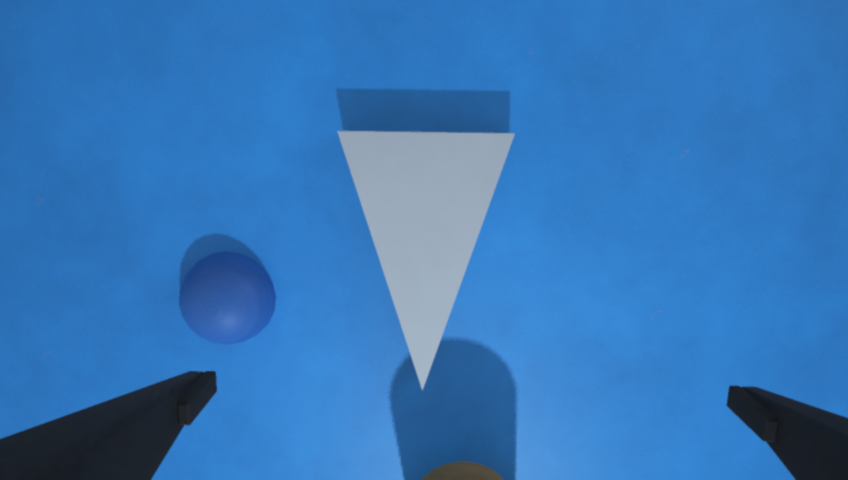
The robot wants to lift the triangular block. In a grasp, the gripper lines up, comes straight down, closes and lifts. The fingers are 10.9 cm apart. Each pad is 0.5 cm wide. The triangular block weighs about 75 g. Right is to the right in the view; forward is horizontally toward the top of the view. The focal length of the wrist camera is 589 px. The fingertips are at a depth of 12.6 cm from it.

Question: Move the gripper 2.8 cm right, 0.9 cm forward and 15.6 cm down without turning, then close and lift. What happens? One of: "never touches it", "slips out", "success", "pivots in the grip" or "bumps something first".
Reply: bumps something first
